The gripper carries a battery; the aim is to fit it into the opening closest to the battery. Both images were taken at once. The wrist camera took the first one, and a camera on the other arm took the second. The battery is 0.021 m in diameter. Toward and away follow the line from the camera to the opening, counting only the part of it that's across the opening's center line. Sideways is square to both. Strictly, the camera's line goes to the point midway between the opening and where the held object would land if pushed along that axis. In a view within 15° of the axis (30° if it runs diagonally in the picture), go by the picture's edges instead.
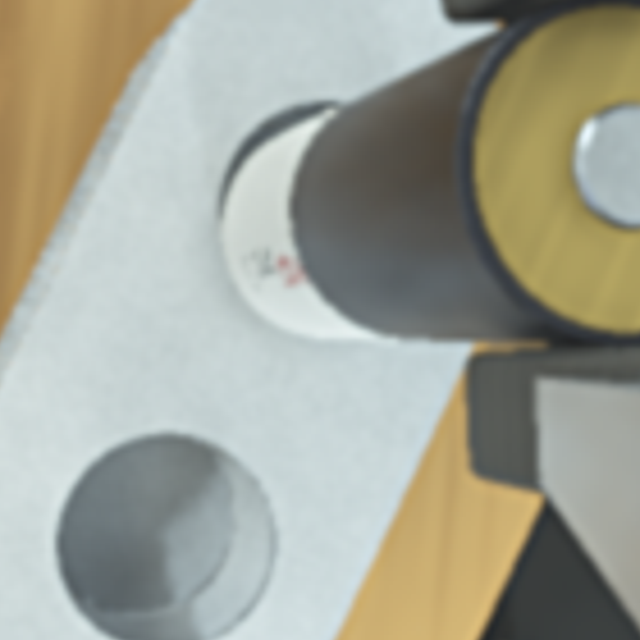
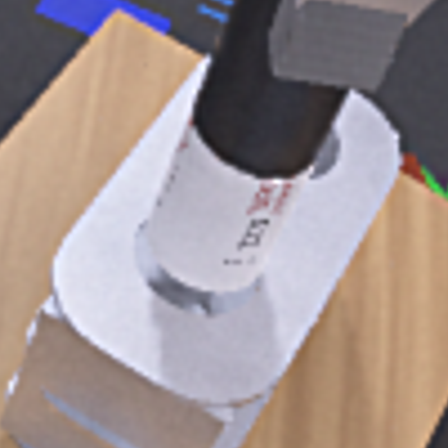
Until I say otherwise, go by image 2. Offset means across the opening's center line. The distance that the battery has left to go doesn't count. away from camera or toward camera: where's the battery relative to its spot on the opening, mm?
away from camera, 2.4 mm
